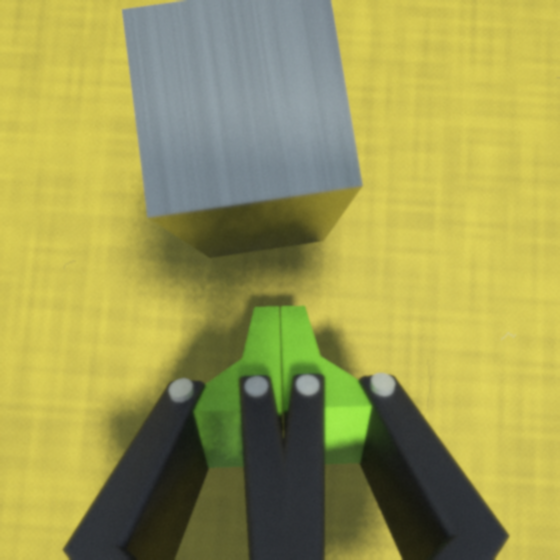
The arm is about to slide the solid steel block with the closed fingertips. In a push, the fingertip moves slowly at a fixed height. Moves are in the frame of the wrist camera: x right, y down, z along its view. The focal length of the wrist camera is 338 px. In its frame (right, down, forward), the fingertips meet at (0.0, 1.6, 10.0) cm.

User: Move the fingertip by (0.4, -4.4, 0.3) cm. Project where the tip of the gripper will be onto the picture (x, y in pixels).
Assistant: (292, 187)

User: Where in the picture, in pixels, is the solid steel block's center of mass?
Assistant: (252, 158)

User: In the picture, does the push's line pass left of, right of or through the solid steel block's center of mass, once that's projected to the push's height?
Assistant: Right of it

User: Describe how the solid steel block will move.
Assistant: It slides, and turns counterclockwise by about 15° (seen from above).
